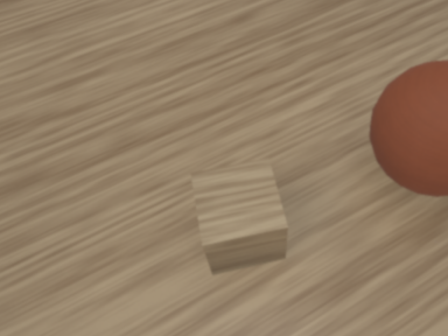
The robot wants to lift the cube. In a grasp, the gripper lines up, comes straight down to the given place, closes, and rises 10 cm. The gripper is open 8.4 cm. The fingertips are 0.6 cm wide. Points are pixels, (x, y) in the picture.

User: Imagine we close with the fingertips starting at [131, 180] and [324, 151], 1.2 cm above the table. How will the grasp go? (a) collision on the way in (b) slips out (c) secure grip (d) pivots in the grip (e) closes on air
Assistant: e
